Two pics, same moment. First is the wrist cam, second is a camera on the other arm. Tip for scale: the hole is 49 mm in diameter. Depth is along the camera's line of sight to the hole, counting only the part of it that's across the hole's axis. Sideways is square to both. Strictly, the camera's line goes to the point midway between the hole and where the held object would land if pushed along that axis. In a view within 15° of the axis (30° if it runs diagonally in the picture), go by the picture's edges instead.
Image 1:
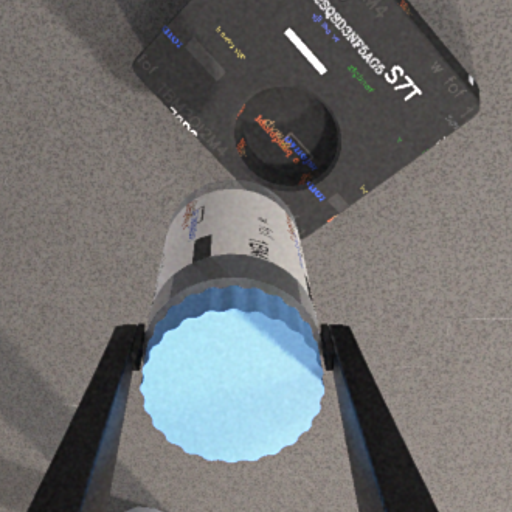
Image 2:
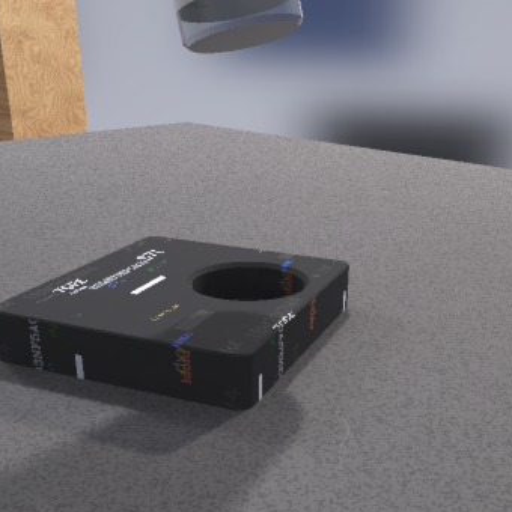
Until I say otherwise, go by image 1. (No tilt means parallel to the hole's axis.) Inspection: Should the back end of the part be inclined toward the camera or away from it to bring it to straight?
The back end should be inclined 13.3° away from the camera.
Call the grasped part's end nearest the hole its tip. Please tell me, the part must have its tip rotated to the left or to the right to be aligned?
To the right.
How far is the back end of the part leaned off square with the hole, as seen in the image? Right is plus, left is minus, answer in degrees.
10.6°
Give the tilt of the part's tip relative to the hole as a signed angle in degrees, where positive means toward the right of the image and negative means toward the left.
-10.6°
